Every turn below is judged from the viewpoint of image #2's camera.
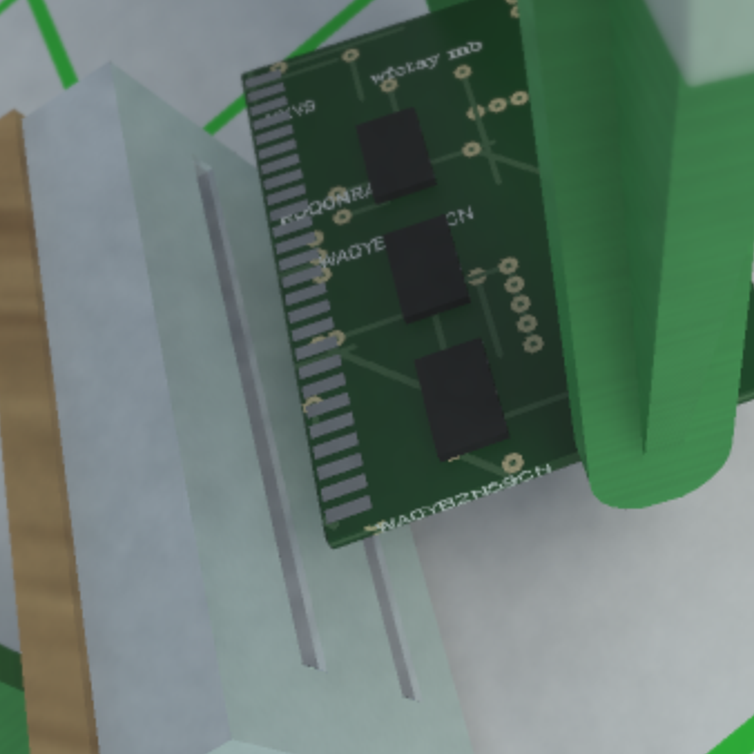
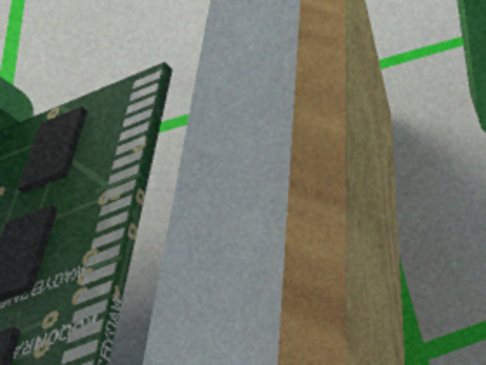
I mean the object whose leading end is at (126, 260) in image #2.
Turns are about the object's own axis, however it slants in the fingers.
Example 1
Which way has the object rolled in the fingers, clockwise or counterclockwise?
clockwise
